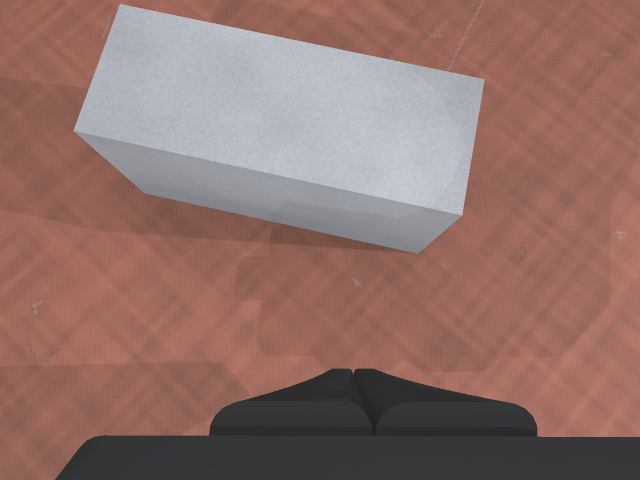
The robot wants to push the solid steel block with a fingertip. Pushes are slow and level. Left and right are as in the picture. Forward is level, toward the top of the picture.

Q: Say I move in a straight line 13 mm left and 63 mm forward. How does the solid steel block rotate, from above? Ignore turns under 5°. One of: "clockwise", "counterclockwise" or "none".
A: counterclockwise

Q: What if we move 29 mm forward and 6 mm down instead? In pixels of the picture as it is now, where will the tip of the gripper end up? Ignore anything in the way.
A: [349, 279]

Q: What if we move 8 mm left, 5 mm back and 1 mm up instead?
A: [322, 404]

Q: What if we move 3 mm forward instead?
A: [352, 373]
